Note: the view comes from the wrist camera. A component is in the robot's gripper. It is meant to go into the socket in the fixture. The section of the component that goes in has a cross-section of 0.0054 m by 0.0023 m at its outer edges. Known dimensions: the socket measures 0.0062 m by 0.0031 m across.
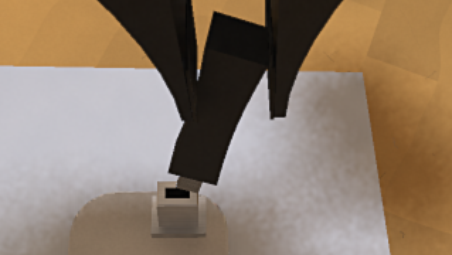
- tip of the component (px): (187, 186)
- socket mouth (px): (177, 192)
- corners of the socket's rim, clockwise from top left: (165, 187), (190, 187), (190, 198), (165, 198)
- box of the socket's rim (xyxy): [165, 187, 190, 198]
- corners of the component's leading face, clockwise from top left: (177, 179), (200, 185), (198, 193), (175, 187)
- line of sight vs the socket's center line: 28 deg
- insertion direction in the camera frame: [-0.11, 0.50, 0.86]
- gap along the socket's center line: 11.0 mm
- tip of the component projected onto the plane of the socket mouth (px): (188, 207)

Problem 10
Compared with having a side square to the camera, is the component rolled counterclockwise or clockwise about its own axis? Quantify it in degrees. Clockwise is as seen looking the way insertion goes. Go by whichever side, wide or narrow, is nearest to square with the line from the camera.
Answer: counterclockwise, 6 deg

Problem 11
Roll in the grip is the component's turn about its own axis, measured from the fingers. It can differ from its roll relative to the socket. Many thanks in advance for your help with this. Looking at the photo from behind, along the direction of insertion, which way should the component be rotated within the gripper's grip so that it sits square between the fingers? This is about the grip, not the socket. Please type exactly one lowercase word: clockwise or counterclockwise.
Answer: counterclockwise

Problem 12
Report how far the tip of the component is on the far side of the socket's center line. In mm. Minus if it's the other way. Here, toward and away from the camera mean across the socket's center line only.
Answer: -4.4

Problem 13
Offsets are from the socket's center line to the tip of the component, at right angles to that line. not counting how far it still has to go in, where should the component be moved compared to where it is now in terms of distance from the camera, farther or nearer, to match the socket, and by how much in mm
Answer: farther, 4.4 mm

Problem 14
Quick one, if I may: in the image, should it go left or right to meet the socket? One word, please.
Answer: left

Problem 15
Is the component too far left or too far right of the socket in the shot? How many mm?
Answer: Right, 2.5 mm

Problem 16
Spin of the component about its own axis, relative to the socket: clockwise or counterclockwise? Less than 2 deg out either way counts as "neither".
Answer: clockwise

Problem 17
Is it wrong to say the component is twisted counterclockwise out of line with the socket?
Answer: Yes

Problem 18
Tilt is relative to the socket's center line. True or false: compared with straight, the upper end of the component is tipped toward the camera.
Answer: True

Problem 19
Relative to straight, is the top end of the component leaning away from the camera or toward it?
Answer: It leans 2 degrees toward the camera.

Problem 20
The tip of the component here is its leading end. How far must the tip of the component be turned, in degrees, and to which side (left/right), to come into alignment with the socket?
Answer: 10 degrees, right
